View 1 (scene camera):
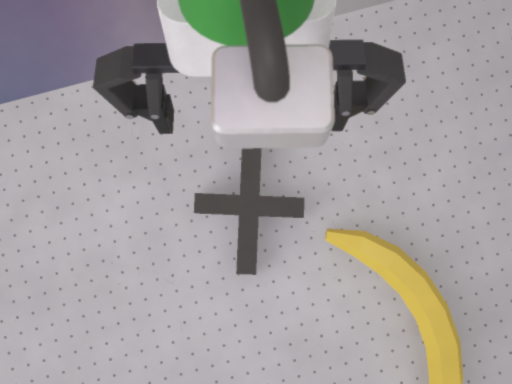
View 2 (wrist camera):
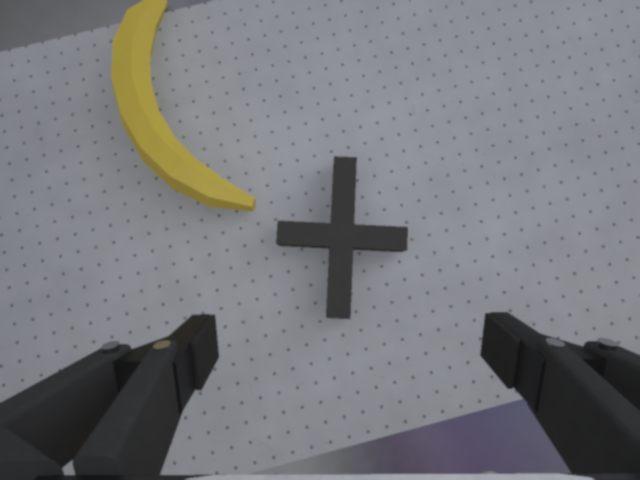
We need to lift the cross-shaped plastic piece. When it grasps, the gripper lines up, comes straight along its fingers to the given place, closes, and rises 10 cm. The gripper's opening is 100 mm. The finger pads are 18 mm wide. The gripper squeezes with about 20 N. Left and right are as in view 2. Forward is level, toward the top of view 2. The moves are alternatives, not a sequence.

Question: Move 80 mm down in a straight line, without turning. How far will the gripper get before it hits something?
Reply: All the way

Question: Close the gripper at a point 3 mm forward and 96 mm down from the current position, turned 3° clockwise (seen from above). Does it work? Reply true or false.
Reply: true

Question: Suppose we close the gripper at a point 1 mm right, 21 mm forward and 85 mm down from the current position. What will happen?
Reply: The fingers miss it, and close on air.
